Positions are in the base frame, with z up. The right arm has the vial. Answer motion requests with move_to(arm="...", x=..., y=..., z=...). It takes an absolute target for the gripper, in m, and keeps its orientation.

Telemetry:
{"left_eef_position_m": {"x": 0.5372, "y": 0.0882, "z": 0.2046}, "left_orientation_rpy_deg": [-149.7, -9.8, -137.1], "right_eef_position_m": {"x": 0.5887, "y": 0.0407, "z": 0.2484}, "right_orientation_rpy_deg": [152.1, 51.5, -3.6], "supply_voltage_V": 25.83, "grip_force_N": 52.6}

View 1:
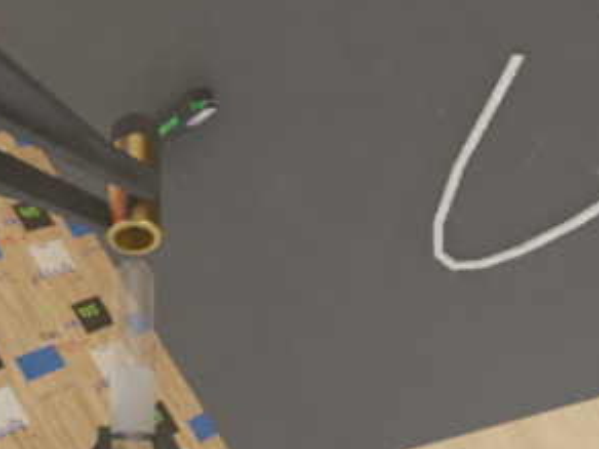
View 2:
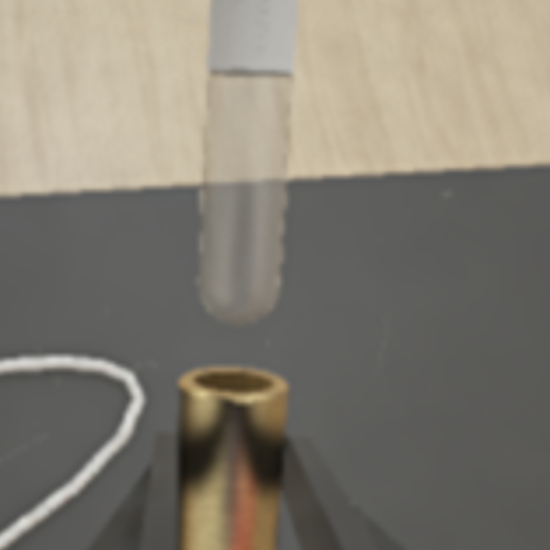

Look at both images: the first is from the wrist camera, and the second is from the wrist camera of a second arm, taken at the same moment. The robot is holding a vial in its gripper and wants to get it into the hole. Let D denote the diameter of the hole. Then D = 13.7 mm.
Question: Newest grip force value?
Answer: 52.6 N

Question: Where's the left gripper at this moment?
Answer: {"x": 0.5372, "y": 0.0882, "z": 0.2046}
